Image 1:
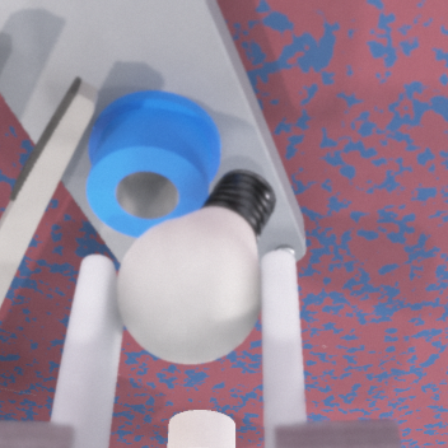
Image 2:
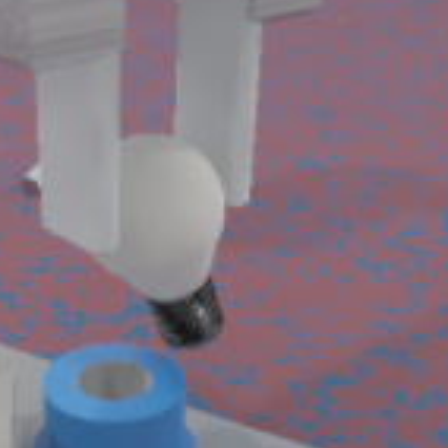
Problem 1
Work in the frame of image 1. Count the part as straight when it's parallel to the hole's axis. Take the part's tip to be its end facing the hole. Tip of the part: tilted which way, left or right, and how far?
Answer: 21° to the right

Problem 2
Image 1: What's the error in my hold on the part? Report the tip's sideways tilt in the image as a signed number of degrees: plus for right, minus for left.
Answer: 21°

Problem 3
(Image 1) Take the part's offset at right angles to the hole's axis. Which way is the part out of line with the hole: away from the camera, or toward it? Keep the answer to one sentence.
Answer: It is out of line toward the camera.

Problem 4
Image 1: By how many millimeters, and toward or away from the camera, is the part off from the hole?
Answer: 4 mm toward the camera.

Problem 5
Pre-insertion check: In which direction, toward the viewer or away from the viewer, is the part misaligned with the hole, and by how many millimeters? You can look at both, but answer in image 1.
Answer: Toward the viewer, 4 mm

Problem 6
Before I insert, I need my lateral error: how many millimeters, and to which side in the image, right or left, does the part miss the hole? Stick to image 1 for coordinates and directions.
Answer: 19 mm, right

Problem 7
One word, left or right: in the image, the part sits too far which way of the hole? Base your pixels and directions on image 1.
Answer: right
